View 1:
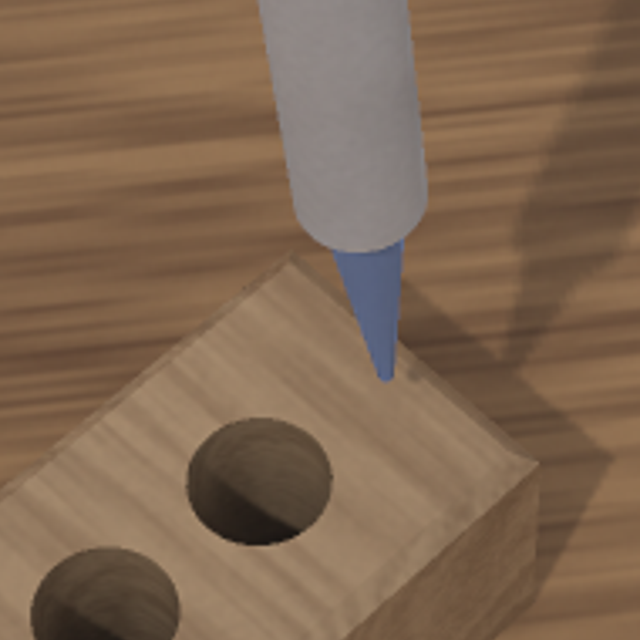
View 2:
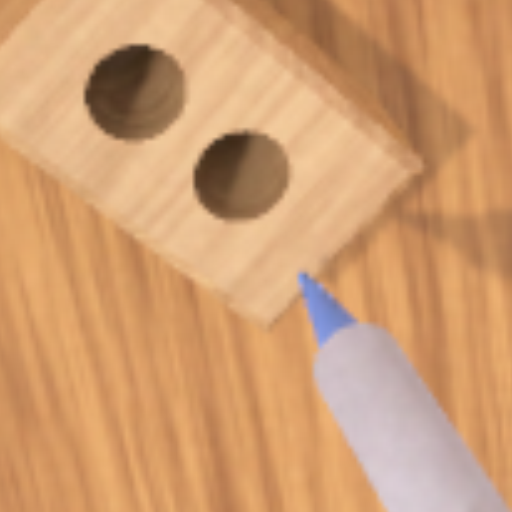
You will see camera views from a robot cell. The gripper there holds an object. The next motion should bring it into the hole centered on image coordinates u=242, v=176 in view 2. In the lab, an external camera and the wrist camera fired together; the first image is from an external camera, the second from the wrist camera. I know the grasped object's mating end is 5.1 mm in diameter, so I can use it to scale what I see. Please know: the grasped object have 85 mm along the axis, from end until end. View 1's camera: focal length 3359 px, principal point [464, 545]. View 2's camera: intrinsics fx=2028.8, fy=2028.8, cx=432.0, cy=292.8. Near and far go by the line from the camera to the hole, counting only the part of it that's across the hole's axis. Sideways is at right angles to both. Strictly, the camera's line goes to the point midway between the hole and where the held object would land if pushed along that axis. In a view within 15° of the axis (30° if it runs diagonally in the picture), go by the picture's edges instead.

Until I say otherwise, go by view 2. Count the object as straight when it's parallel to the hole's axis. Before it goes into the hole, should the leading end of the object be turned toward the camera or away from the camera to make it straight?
toward
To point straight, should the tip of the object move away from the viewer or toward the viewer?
toward
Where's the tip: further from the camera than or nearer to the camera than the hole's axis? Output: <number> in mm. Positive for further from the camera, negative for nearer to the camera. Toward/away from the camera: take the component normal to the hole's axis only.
9.0
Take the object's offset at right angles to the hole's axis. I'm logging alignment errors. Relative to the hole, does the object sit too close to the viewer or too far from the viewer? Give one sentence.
It sits too far from the viewer.
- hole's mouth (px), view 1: [259, 481]
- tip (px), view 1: [386, 374]
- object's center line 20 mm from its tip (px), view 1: [360, 194]
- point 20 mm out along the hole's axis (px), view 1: [243, 313]
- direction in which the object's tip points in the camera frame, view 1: [0.05, 0.46, 0.88]
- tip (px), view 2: [303, 276]
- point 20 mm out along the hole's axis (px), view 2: [291, 268]
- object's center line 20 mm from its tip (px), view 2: [358, 365]
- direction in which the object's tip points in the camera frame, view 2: [-0.29, -0.38, 0.88]
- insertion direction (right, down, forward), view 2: [-0.29, -0.44, 0.85]
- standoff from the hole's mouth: 6.1 mm
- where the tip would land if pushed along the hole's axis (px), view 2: [288, 248]
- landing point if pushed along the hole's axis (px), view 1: [387, 423]
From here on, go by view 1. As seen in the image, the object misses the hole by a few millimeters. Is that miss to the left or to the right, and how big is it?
To the right, 8.3 mm
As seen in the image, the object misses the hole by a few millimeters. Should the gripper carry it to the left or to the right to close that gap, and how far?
To the left, 8.3 mm
